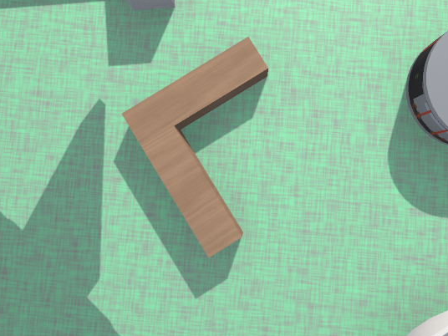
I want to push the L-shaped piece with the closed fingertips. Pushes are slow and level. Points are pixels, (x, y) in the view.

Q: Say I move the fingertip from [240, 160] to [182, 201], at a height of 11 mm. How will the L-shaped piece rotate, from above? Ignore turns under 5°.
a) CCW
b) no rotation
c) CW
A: c
